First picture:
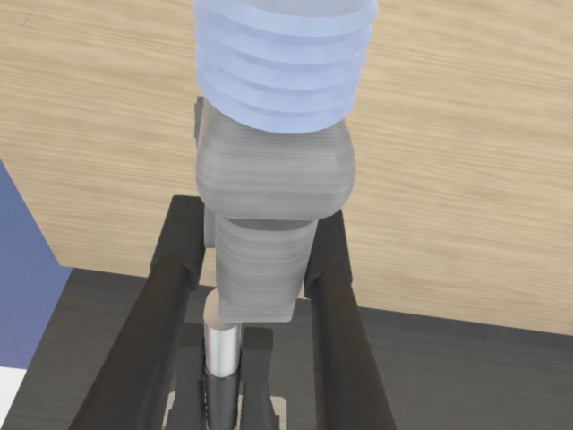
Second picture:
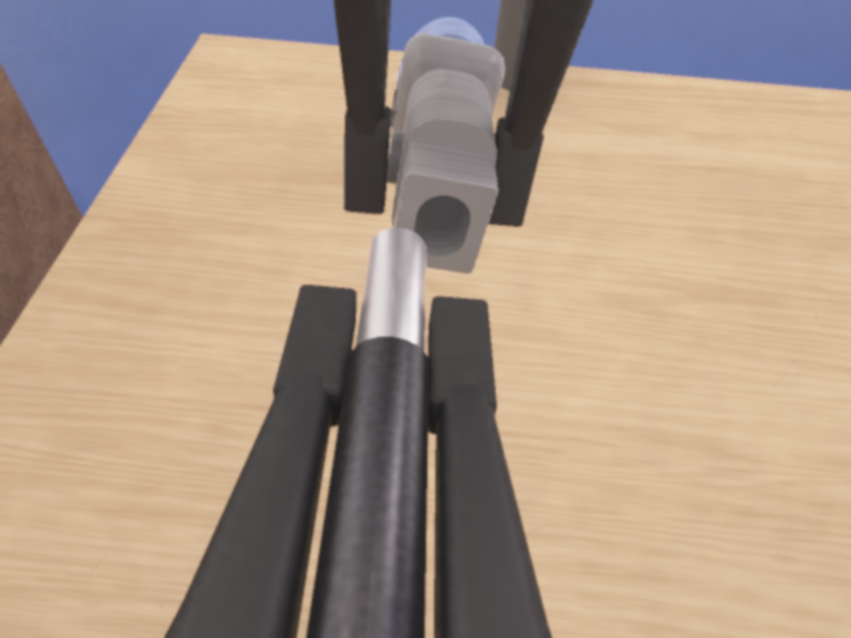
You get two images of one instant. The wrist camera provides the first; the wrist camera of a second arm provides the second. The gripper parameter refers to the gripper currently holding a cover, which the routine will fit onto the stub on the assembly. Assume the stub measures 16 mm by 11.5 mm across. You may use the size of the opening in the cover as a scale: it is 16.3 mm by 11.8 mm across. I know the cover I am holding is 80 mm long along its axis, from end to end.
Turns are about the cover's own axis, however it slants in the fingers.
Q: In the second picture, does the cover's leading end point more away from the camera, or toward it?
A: Toward

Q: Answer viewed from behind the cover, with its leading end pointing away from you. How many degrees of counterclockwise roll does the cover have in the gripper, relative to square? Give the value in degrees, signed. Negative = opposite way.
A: 5
